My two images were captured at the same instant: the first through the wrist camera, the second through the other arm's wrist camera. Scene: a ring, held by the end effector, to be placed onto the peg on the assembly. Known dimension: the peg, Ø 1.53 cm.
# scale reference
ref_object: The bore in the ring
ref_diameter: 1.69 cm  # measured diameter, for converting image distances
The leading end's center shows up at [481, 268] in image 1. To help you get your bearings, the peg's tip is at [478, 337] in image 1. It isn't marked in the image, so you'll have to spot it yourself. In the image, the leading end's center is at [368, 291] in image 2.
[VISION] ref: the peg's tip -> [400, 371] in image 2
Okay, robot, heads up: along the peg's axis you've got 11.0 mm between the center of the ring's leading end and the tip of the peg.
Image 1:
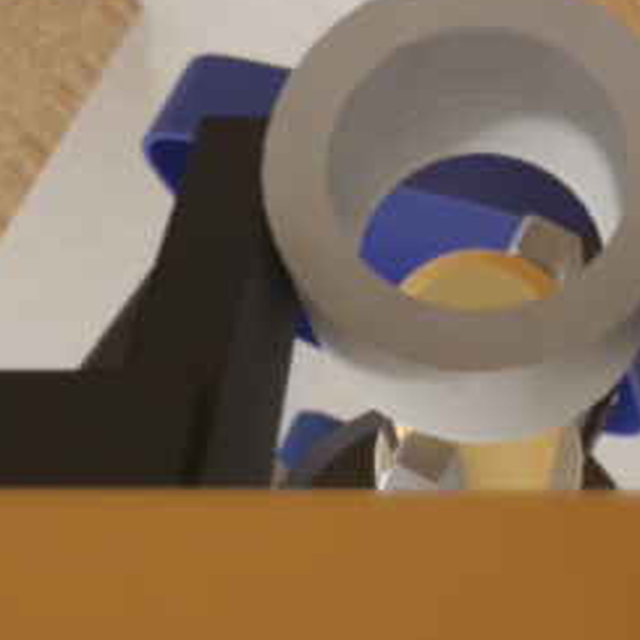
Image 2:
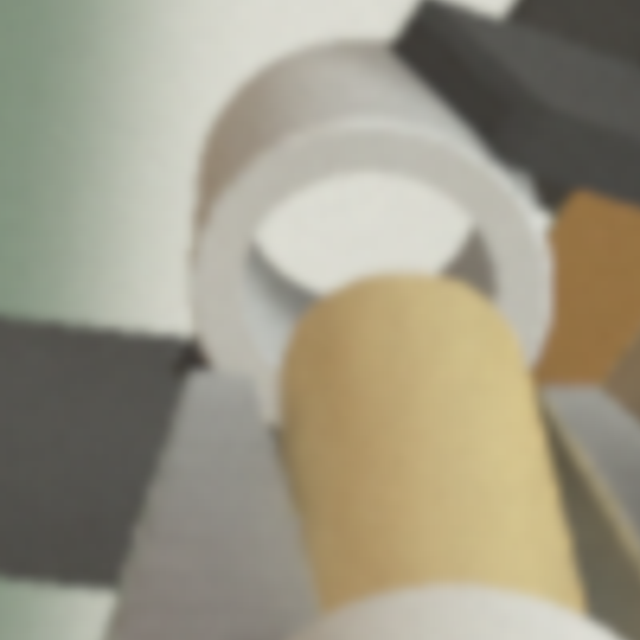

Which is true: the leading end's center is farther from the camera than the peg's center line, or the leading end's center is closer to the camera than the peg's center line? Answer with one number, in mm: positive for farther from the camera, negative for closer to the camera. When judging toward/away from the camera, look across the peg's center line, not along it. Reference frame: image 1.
1.7
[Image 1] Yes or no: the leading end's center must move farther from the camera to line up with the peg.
No
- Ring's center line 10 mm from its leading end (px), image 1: [479, 215]
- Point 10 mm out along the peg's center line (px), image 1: [478, 296]
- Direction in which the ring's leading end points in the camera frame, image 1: [0.01, 0.31, 0.95]
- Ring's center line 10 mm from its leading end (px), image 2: [363, 235]
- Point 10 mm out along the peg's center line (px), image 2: [392, 307]
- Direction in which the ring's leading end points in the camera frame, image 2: [-0.14, 0.30, -0.94]
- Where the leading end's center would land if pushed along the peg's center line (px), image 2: [375, 360]
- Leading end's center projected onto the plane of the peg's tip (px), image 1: [481, 315]
